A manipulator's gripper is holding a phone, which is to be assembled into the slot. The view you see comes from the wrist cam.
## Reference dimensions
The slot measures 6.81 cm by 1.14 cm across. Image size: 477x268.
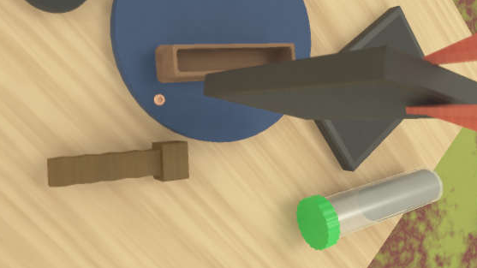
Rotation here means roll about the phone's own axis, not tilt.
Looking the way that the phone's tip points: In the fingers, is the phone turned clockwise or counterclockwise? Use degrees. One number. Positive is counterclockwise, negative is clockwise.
-15
